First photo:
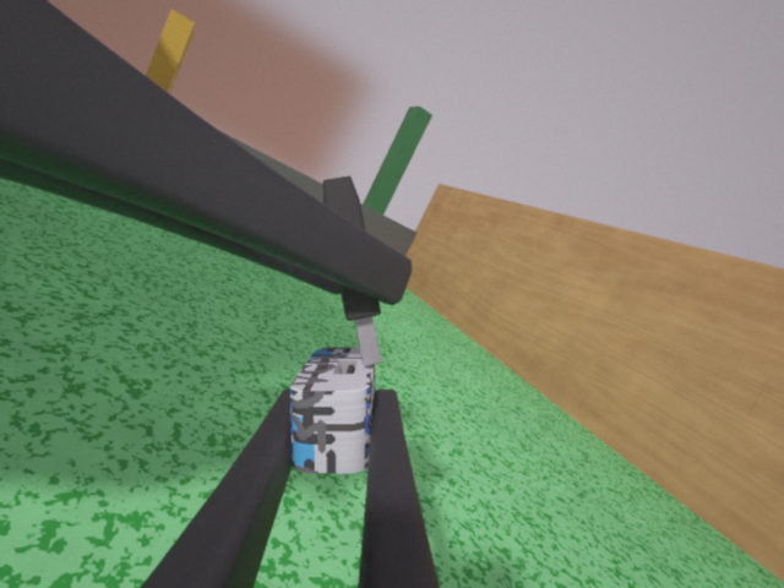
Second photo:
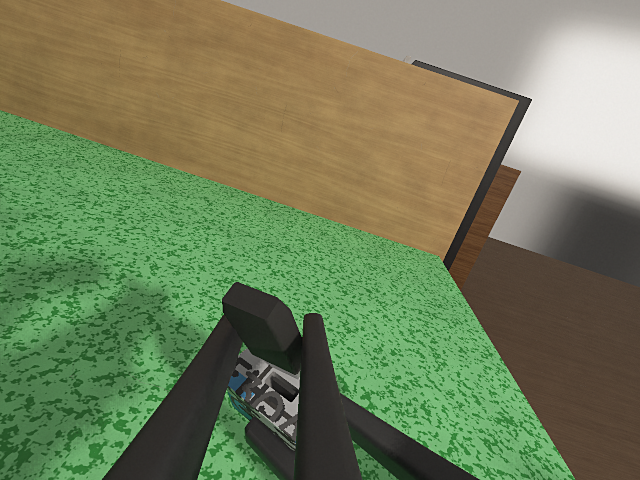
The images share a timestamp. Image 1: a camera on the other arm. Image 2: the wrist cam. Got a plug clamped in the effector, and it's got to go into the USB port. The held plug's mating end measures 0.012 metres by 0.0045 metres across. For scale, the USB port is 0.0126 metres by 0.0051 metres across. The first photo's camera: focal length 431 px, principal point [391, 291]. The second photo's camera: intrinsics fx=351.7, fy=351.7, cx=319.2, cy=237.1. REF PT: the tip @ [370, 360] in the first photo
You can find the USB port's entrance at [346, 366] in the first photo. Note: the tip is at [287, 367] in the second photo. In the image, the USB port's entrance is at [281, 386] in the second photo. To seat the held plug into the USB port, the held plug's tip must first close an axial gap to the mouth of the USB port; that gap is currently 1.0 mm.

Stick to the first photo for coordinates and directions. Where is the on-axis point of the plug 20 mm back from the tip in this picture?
[356, 284]
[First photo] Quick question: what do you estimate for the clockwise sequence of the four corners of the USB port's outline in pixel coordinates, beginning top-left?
[339, 359], [358, 359], [354, 374], [332, 374]
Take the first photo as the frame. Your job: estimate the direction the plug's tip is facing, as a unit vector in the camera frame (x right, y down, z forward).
[0.19, 0.98, 0.06]
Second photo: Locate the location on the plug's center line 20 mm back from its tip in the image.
[273, 342]
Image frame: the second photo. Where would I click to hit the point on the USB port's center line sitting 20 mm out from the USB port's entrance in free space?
[277, 355]
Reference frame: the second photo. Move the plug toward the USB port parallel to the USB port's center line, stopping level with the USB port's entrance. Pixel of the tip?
[287, 368]
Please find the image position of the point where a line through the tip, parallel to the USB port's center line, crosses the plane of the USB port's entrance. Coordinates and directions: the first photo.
[370, 363]
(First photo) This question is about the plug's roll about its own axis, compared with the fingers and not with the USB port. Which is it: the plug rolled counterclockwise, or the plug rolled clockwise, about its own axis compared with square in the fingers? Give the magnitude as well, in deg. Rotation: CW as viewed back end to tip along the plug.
28° clockwise
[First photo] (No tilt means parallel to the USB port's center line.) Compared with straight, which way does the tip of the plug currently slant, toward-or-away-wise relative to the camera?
Toward the camera
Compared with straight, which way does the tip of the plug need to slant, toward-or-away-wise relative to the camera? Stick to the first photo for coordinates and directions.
Away from the camera
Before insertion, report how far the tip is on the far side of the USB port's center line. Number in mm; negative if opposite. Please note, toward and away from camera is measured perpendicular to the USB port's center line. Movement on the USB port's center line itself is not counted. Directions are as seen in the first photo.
2.2
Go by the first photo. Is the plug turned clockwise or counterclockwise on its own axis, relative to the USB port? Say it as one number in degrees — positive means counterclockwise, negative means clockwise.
8
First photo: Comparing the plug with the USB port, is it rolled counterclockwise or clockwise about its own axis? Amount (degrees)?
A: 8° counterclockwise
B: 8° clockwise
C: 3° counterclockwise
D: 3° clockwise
A
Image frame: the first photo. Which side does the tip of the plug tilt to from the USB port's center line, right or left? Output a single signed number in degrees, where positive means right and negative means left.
10
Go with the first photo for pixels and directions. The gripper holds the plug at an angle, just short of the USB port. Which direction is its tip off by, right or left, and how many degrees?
Right, 10 degrees
